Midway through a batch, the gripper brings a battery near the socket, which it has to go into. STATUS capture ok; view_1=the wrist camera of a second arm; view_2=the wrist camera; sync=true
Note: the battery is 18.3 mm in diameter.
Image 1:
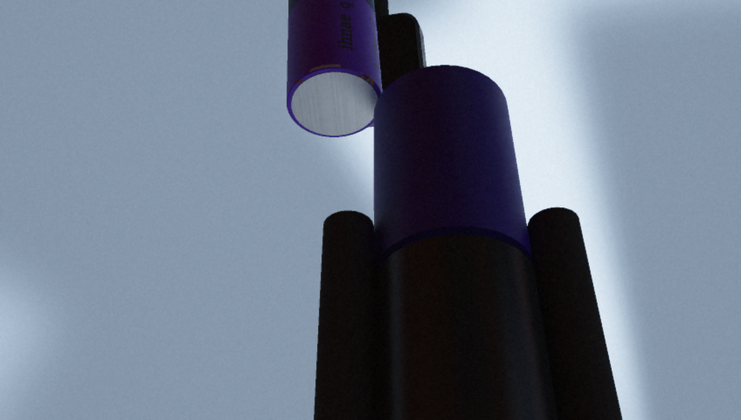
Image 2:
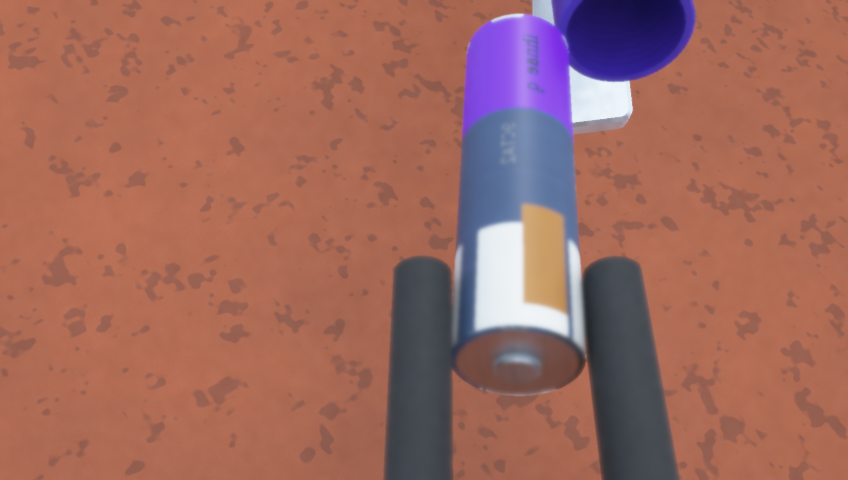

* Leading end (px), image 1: [335, 105]
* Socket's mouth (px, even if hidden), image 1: [440, 114]
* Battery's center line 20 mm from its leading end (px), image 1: [332, 37]
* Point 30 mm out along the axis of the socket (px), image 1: [432, 14]
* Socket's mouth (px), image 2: [625, 30]
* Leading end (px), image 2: [517, 54]
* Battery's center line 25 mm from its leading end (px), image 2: [517, 152]
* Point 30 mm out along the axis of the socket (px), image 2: [650, 146]
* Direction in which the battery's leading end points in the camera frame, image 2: [0.07, -0.77, 0.63]
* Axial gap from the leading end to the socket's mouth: 3 mm
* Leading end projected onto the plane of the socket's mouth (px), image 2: [516, 43]
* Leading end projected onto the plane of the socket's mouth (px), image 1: [334, 116]

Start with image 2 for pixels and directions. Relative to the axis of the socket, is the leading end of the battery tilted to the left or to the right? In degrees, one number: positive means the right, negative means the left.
3

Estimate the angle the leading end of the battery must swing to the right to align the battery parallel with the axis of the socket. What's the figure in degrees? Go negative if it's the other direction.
-3

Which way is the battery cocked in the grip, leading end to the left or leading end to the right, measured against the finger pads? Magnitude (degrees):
3° right

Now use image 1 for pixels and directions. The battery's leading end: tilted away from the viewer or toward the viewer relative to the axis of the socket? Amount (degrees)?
1° away
